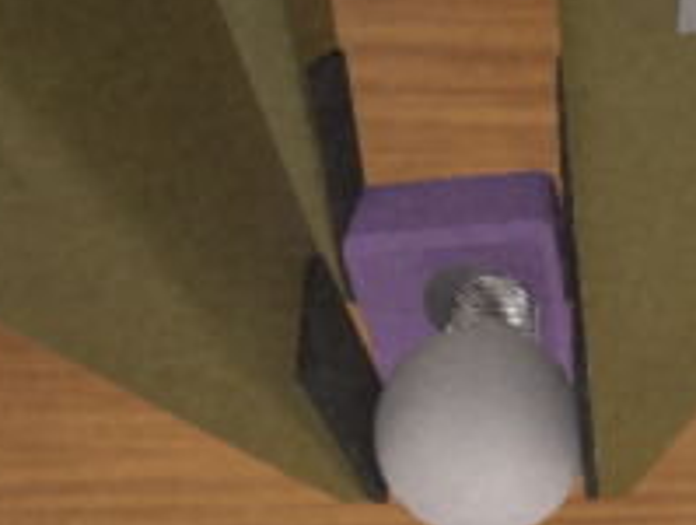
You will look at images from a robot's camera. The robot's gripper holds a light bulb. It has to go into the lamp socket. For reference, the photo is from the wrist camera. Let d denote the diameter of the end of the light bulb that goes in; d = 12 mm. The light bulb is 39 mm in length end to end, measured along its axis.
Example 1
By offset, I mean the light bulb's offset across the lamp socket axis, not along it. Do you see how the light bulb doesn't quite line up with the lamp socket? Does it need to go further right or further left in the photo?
It needs to go further left.
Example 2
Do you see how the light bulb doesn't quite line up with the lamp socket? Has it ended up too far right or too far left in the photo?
It's ended up too far right.
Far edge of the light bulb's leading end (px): (491, 345)
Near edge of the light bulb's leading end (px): (502, 274)
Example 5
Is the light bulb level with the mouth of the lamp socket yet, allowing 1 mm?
Yes
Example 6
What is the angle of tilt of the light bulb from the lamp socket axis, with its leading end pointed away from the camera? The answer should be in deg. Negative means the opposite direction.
0
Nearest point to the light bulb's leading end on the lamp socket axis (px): (469, 308)
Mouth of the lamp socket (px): (469, 305)
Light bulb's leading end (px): (497, 311)
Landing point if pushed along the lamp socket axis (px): (497, 308)
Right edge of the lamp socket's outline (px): (515, 314)
